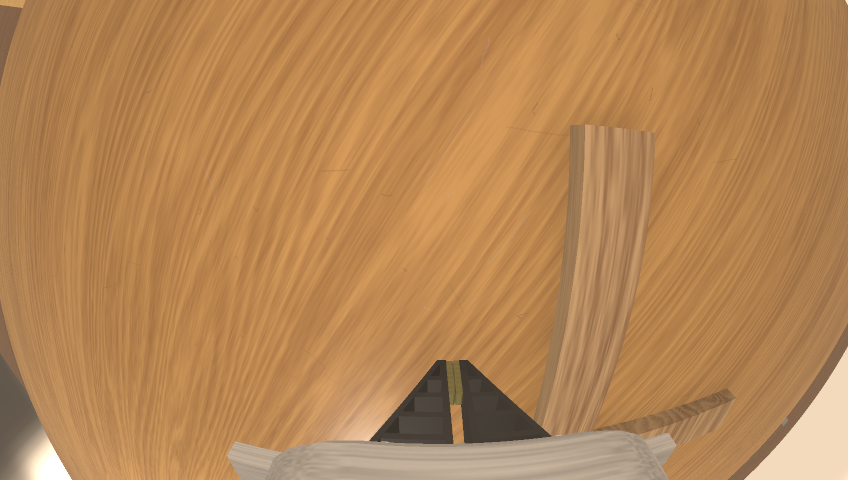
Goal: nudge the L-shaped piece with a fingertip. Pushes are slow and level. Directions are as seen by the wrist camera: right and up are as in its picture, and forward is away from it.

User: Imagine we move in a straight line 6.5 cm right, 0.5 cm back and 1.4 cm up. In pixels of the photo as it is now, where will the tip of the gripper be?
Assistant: (622, 321)

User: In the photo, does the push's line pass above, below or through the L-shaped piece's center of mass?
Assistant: Above it

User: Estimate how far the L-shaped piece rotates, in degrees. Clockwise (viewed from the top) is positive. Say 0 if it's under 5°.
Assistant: 17

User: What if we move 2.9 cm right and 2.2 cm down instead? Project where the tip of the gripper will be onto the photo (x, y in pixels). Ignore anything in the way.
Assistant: (524, 413)

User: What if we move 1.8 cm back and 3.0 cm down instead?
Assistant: (453, 463)
